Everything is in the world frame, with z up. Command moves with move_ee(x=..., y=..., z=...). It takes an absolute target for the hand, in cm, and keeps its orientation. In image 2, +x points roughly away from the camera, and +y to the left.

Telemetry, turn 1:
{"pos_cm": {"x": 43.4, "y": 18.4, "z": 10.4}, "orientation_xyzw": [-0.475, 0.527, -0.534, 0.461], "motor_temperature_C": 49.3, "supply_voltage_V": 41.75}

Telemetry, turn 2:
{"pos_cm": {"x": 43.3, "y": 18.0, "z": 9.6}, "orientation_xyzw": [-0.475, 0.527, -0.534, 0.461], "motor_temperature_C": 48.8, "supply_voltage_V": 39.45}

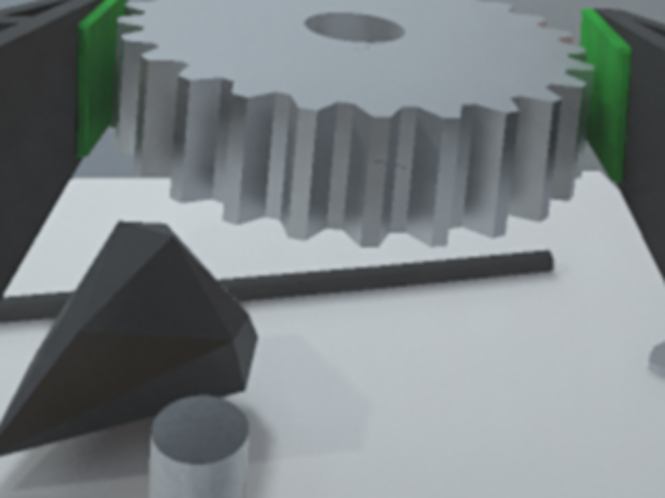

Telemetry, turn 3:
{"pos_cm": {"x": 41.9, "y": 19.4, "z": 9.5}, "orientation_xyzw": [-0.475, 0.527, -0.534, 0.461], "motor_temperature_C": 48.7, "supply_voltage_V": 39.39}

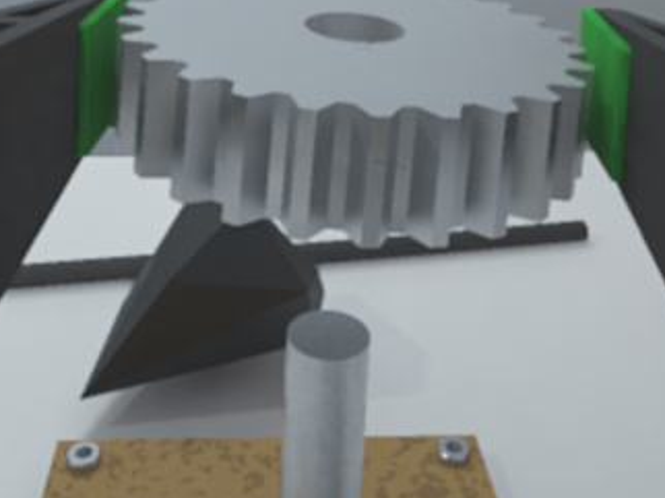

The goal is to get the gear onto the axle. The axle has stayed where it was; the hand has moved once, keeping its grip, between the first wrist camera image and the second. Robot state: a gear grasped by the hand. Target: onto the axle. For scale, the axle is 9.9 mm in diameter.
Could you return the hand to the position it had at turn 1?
move_ee(x=43.4, y=18.4, z=10.4)
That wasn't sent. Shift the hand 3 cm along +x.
move_ee(x=44.9, y=19.4, z=9.5)
